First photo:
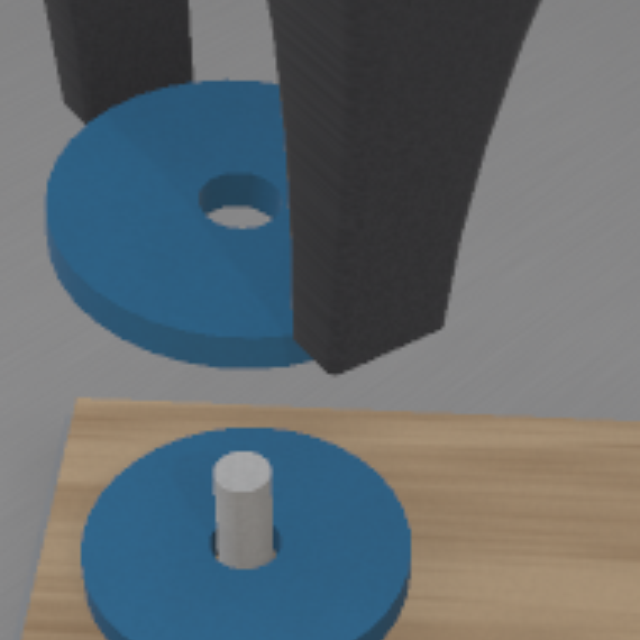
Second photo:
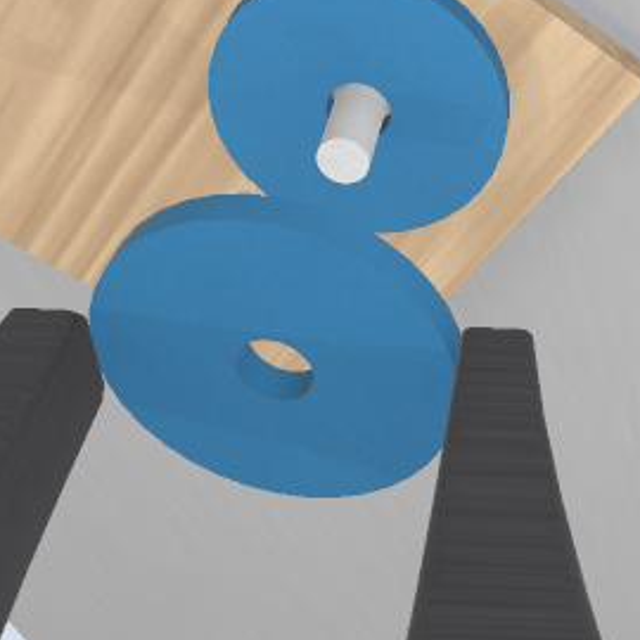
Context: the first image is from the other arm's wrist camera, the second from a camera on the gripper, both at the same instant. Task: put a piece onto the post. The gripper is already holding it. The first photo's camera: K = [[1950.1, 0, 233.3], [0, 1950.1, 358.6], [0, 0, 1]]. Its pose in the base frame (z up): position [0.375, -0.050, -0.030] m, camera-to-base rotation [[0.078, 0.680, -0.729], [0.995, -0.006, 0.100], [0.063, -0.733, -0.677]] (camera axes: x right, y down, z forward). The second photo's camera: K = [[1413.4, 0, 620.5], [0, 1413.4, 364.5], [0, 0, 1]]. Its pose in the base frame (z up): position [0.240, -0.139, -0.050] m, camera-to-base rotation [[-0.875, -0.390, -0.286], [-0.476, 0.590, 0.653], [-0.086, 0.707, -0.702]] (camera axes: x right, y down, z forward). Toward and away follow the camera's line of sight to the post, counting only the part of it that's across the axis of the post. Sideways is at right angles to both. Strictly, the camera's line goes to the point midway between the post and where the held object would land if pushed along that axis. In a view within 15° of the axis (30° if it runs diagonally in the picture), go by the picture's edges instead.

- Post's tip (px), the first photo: (242, 471)
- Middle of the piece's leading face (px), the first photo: (238, 233)
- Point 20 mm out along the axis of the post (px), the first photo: (235, 332)
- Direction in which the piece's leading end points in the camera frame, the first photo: [-0.04, 0.70, 0.72]
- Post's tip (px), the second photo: (342, 161)
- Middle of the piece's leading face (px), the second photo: (286, 342)
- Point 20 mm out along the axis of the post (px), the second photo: (310, 262)
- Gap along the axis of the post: 32.5 mm
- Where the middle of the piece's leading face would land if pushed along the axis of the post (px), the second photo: (342, 166)
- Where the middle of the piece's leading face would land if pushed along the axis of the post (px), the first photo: (248, 469)

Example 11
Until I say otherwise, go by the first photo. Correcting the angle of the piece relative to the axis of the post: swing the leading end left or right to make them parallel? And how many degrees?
Right, 4°

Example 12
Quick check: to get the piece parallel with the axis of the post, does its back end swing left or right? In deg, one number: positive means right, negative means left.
-4

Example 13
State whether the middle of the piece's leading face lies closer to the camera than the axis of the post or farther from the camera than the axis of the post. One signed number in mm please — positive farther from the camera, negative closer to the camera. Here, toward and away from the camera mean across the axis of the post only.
+0.3

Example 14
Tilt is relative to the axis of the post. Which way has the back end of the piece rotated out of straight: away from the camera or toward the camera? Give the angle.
Toward the camera, 4°

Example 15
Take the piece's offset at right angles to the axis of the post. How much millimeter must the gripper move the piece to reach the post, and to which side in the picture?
0.7 mm to the left

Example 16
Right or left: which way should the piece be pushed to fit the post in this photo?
It should be pushed to the left.

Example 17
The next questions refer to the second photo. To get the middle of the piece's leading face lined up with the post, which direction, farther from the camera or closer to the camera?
Closer
